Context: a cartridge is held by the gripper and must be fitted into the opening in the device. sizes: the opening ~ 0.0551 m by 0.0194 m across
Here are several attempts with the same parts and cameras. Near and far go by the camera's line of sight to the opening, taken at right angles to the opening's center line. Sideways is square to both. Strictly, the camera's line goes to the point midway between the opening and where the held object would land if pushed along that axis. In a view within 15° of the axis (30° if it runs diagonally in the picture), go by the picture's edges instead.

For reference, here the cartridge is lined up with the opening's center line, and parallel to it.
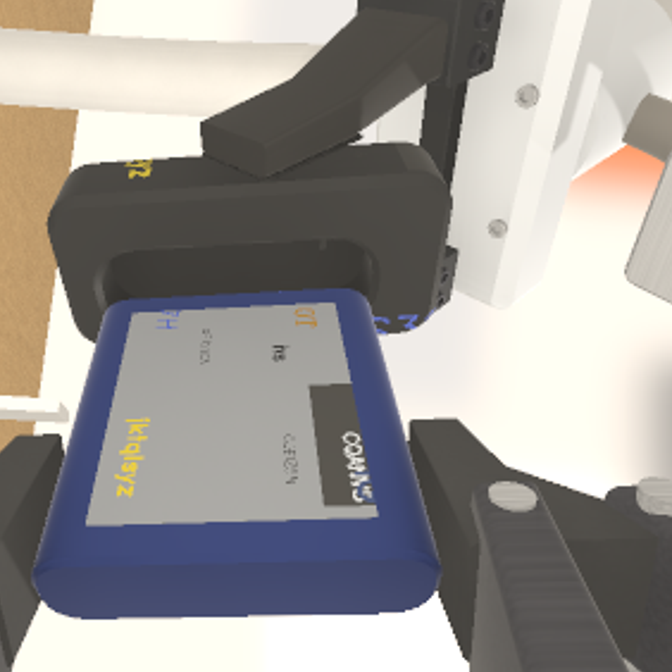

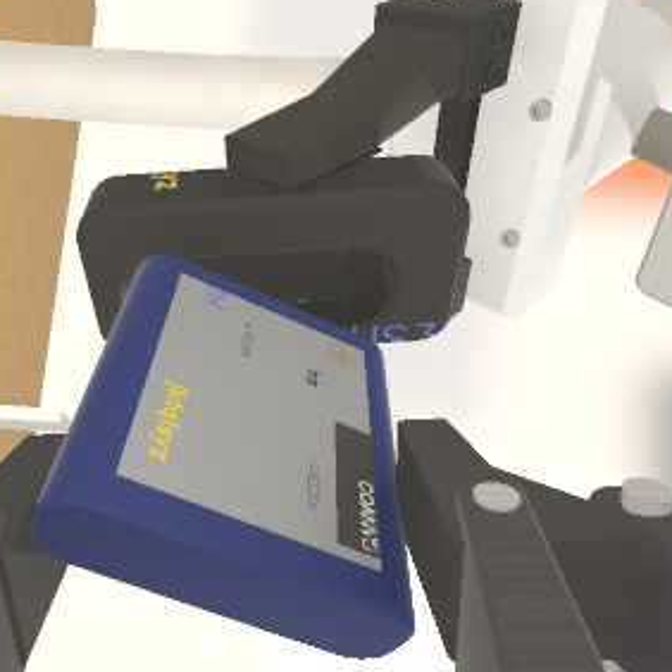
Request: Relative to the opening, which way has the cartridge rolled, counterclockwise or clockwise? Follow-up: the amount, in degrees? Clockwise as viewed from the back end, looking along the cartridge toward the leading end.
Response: Clockwise, 28 deg
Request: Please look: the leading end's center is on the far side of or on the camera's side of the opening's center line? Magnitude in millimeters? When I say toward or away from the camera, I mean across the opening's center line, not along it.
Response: Camera's side, 2.8 mm
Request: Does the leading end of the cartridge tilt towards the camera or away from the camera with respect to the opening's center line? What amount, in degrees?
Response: 0 deg
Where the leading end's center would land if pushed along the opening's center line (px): x=258, y=286

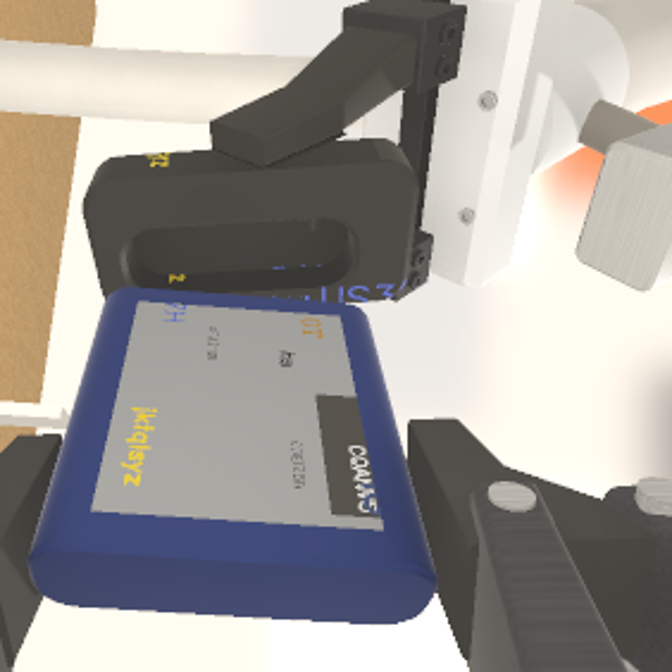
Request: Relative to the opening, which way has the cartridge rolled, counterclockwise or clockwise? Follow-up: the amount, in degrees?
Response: Clockwise, 9 deg
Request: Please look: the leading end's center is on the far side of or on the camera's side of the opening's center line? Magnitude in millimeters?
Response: Camera's side, 7.5 mm
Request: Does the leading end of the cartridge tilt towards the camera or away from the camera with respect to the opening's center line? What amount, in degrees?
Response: 0 deg
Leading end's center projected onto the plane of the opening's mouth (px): x=236, y=234

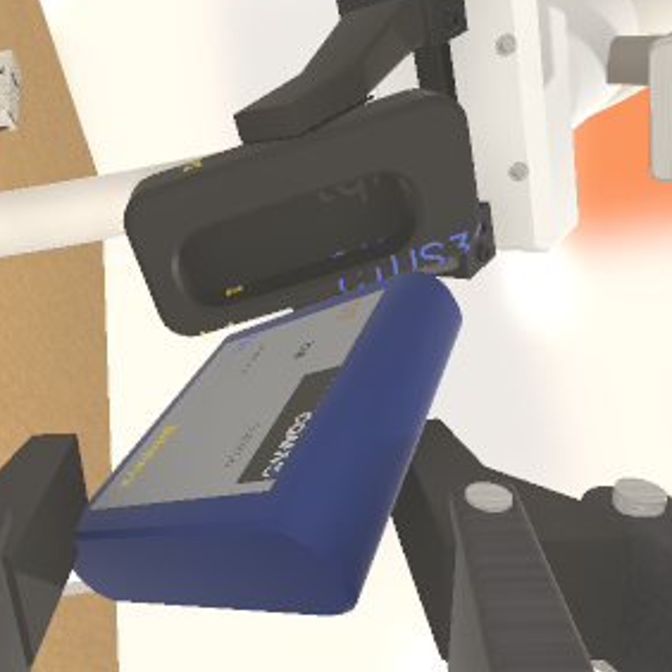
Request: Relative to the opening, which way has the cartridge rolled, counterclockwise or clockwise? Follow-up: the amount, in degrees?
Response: Counterclockwise, 18 deg
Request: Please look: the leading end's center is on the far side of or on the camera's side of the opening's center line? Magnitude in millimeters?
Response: Far side, 7.1 mm
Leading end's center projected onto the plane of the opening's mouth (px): x=301, y=275

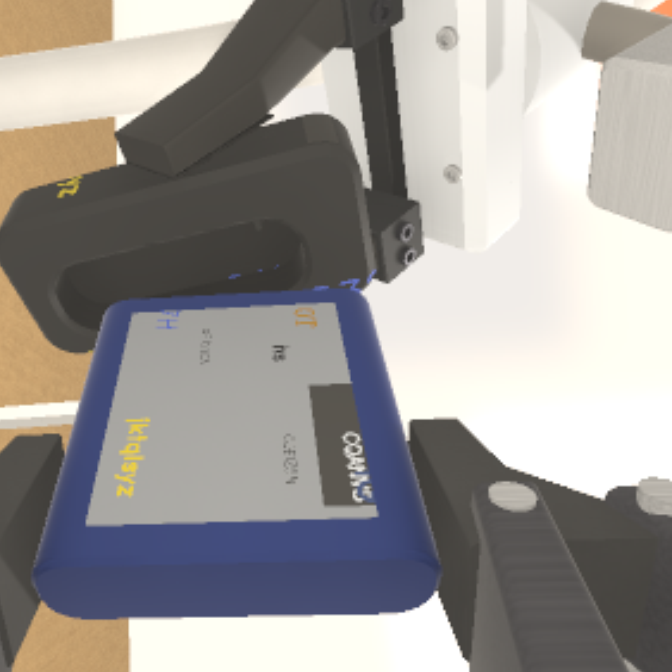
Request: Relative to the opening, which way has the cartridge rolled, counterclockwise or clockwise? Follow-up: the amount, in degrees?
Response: Clockwise, 11 deg
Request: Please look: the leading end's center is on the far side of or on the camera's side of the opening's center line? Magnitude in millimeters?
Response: Camera's side, 4.2 mm
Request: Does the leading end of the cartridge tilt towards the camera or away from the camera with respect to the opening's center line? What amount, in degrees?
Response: Away, 2 deg
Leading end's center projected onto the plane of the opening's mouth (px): x=235, y=270
